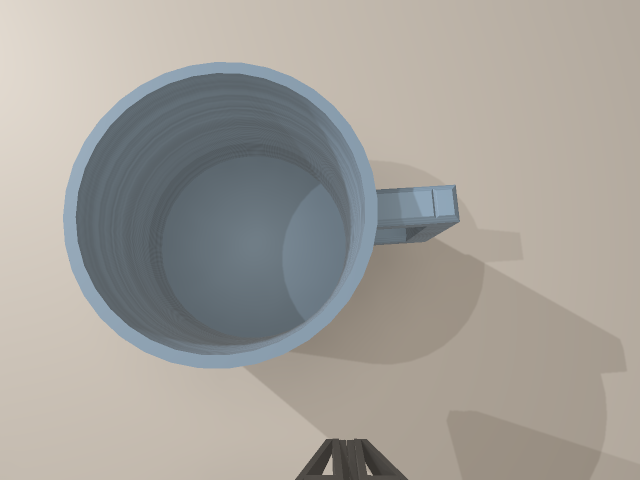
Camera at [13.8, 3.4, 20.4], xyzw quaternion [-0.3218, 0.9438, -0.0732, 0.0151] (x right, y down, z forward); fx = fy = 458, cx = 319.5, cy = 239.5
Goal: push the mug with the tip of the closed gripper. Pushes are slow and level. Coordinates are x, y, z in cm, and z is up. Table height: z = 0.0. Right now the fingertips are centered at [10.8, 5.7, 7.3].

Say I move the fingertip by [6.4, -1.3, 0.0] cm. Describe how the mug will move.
It slides, and turns clockwise by about 30° (seen from above).

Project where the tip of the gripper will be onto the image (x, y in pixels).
[194, 263]

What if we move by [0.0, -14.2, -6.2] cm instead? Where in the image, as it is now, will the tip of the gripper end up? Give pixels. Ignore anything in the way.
[527, 137]

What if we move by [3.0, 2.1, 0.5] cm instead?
[207, 446]

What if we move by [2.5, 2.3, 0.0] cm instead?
[221, 459]

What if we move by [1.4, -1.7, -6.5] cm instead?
[331, 345]
